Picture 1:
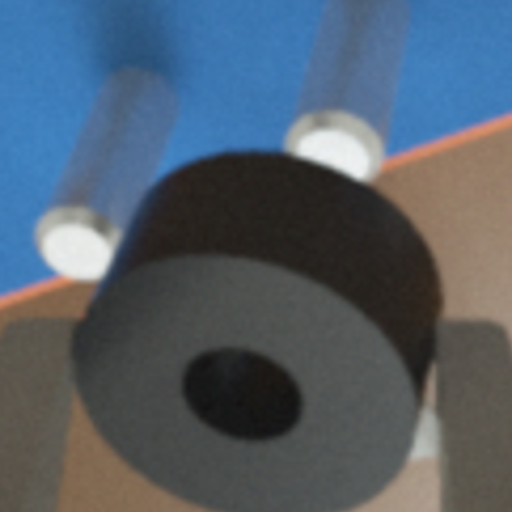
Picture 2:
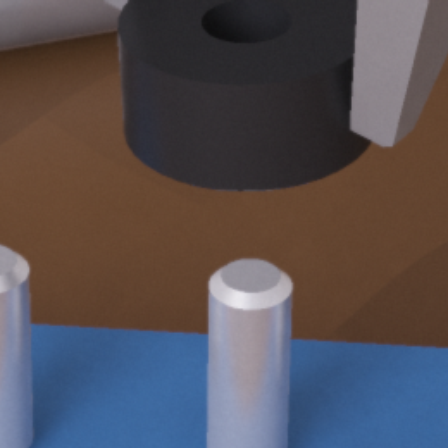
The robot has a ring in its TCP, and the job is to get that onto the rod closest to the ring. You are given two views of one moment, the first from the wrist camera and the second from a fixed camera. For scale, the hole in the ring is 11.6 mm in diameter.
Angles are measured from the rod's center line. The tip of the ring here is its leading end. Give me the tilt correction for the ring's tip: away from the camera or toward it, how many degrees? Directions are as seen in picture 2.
Away from the camera, 2°
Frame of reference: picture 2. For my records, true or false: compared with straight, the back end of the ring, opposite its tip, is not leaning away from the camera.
False
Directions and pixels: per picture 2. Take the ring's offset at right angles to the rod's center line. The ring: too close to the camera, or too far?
Too far
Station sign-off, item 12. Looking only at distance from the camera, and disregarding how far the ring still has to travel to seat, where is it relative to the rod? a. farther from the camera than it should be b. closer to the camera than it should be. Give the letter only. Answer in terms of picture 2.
a
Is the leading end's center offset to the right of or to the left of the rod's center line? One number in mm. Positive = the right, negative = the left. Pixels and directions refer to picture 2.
0
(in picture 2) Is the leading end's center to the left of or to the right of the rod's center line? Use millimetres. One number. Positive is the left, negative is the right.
0
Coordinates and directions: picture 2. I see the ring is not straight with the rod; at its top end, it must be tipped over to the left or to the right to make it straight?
It must be tipped to the right.
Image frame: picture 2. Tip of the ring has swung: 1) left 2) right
2
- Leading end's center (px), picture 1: [282, 280]
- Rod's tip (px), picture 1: [332, 159]
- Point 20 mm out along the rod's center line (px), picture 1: [302, 284]
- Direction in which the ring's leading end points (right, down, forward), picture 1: [0.19, -0.45, 0.87]
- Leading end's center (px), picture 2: [250, 127]
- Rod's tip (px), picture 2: [250, 275]
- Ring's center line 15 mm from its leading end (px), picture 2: [247, 24]
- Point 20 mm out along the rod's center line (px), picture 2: [253, 148]
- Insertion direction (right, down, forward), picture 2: [-0.06, 0.80, 0.60]
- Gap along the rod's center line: 22 mm
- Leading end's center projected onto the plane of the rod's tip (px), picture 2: [247, 265]
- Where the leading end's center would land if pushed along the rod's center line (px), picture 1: [316, 145]
